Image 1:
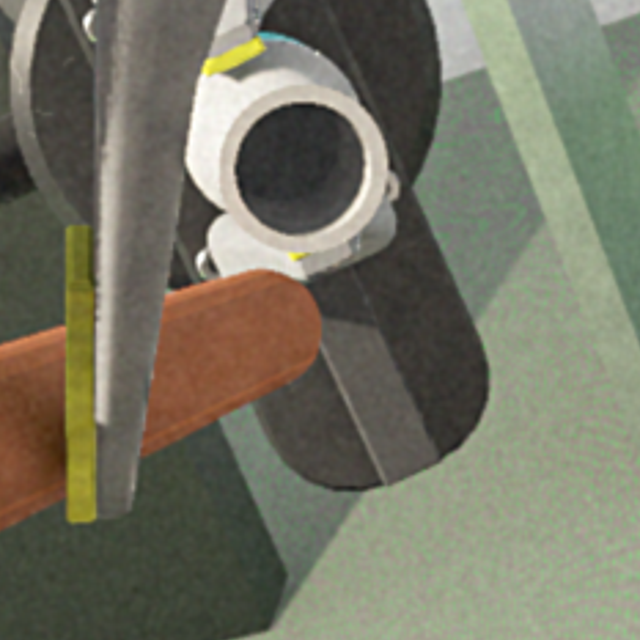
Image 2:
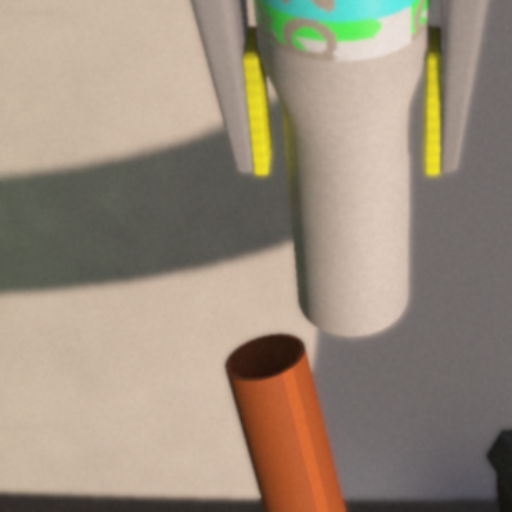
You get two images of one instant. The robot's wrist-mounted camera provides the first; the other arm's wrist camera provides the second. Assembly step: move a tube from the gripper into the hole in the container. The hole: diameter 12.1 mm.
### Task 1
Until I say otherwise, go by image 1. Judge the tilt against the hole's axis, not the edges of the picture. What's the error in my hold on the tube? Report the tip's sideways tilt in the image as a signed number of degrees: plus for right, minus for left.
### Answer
19°

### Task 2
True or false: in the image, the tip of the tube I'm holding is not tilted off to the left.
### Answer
True

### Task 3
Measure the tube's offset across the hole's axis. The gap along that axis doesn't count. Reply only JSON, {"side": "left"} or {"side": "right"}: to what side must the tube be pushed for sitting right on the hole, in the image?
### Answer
{"side": "right"}

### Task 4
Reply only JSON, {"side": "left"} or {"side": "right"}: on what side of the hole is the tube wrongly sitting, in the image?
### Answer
{"side": "left"}

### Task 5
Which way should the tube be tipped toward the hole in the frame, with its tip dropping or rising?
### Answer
rising

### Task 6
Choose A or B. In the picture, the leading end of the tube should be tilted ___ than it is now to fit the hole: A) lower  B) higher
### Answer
B

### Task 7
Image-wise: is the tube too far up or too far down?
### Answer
Too far down

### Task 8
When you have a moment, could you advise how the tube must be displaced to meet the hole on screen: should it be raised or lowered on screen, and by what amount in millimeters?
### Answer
Raised, 14 mm

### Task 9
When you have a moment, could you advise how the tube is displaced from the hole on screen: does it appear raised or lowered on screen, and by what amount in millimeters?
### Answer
Lowered, 14 mm
